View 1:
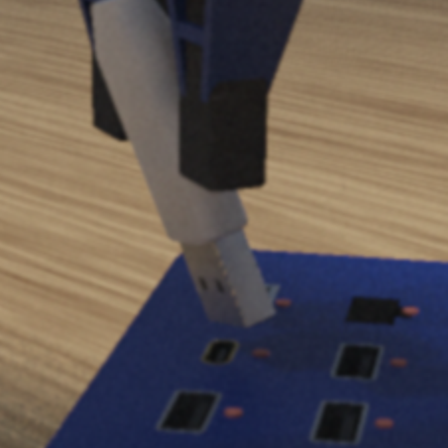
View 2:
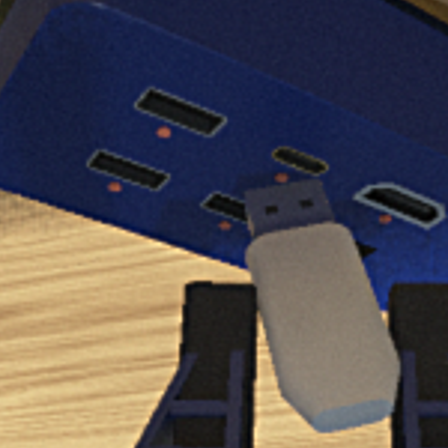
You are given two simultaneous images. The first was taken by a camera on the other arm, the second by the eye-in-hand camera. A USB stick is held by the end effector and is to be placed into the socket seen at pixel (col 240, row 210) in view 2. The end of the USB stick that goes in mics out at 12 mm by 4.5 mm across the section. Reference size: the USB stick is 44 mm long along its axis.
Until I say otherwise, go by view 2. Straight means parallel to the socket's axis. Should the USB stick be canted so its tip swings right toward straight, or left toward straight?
Right
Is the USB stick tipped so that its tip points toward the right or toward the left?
Its tip points toward the left.
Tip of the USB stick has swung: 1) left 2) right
1
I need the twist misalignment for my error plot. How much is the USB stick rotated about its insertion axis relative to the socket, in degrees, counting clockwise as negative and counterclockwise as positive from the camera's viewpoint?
36°
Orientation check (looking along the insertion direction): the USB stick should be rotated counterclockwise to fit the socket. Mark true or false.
False
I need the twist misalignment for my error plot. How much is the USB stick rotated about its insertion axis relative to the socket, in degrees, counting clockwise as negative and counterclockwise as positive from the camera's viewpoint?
36°
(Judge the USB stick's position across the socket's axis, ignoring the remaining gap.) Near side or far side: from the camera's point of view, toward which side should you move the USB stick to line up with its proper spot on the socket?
Far side
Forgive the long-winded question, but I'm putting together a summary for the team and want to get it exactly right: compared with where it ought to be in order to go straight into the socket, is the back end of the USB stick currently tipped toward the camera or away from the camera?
Toward
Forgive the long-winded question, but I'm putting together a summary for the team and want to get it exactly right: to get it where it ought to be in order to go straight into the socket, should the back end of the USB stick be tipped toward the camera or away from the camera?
Away
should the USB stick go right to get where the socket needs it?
no
